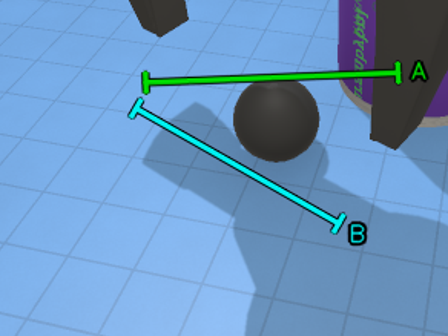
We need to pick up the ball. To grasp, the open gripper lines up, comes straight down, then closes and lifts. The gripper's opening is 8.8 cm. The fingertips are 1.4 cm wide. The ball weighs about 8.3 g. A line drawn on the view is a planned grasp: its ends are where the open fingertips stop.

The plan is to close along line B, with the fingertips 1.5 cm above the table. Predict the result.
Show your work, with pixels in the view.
Open fingertips: (136, 108) and (338, 223)
Way in: clear.
Between the pads: nothing. They close 0.3 cm to the side of it.
Answer: The fingers miss it, and close on air.
